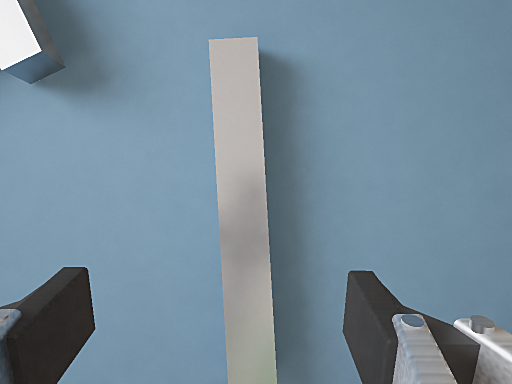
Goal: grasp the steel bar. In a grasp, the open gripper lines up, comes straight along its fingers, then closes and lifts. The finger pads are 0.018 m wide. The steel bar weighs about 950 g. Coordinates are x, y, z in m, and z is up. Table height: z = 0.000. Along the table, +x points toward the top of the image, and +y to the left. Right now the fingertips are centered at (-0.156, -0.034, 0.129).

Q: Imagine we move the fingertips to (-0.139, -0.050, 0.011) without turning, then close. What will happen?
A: It's held firmly, and lifts cleanly.
